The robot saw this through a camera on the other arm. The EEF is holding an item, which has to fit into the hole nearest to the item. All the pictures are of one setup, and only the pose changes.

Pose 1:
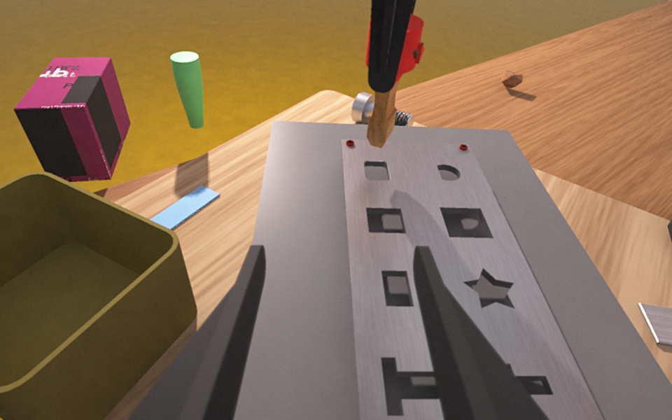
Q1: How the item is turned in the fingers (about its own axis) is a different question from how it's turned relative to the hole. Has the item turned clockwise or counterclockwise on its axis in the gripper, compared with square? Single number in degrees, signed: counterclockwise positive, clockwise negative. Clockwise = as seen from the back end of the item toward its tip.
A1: -9.8

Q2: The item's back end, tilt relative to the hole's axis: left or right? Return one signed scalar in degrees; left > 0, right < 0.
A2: 0.0

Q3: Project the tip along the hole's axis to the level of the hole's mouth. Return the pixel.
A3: (375, 164)

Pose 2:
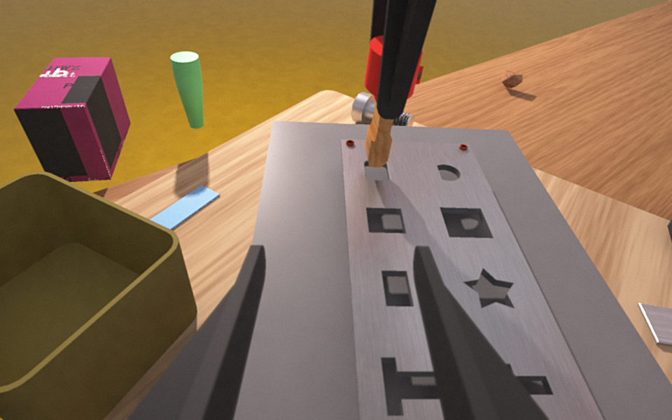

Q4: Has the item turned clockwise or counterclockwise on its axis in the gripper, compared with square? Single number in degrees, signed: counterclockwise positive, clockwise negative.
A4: 0.0

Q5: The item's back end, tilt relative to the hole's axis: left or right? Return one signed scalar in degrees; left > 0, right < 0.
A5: -1.9

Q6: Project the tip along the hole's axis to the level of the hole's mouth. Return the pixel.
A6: (373, 169)

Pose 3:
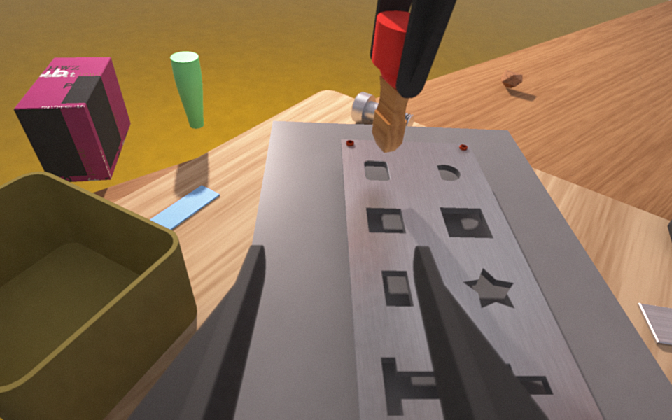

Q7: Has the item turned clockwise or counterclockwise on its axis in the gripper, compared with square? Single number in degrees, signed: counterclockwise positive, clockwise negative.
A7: 5.6

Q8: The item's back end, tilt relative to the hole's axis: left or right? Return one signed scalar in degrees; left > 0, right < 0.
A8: 0.0

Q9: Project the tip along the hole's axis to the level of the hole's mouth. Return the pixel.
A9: (381, 173)

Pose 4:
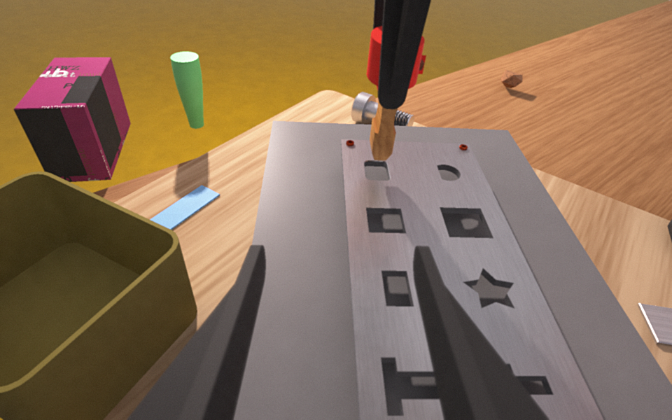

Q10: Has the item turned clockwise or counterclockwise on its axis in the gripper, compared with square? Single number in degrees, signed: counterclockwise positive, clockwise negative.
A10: 0.0

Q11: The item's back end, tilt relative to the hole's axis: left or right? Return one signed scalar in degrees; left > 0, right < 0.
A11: 0.0

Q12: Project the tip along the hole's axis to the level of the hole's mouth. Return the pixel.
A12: (376, 170)

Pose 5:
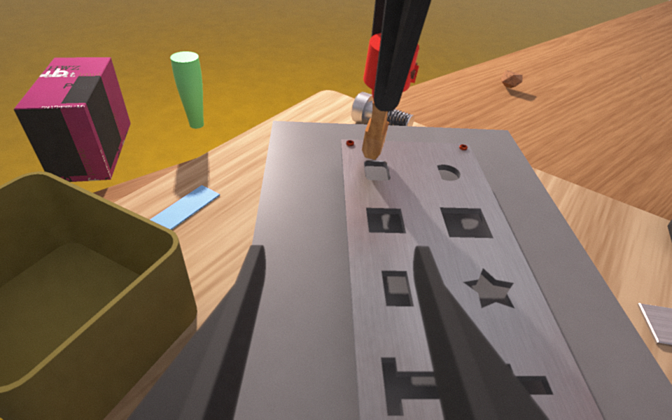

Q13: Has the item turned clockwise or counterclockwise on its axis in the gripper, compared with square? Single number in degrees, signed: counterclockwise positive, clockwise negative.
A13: -16.2

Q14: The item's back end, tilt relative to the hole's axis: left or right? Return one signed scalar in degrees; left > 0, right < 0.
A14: -3.2

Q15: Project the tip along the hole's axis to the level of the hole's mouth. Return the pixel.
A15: (370, 158)

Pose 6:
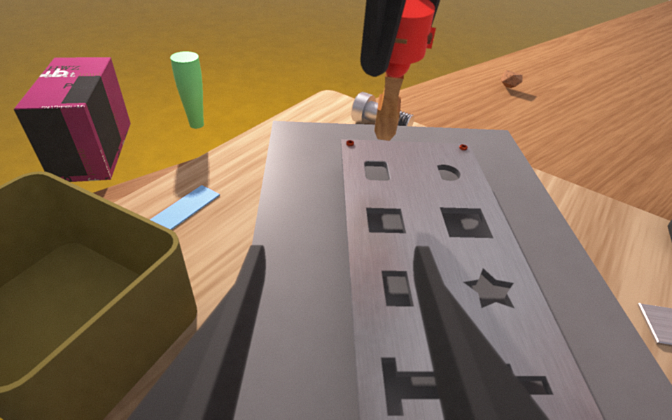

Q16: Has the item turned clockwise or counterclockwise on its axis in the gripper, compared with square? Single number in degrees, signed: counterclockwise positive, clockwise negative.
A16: 29.4

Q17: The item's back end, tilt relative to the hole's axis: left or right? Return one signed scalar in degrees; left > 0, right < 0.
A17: -0.3

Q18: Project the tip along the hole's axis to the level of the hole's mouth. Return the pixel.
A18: (378, 173)

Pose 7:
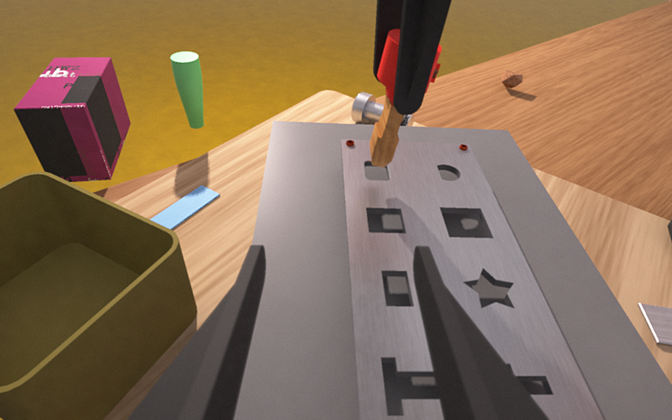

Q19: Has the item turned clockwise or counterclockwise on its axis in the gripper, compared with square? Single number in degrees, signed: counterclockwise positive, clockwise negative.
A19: -11.0

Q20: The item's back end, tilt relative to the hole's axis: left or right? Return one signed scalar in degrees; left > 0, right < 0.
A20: -7.3

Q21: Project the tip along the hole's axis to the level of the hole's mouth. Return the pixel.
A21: (375, 178)

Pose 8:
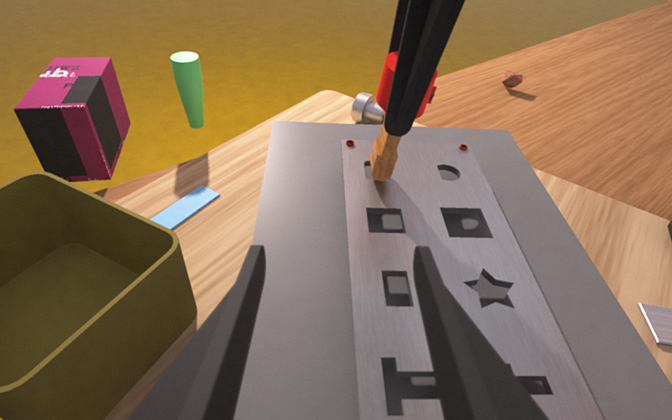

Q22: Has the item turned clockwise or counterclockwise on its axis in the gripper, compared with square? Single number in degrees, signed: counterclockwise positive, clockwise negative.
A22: 3.7

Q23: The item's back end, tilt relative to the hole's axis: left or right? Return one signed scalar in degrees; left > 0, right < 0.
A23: -6.4

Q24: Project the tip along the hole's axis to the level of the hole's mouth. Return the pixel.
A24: (377, 175)
